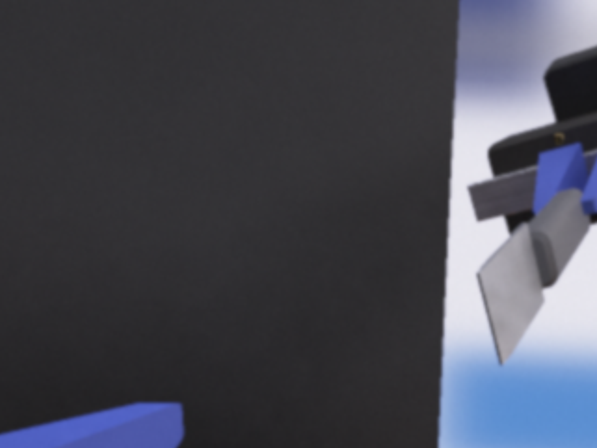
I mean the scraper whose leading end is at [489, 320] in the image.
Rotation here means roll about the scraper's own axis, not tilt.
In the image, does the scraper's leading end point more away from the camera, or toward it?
toward
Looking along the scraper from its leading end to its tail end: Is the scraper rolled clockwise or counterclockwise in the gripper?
clockwise
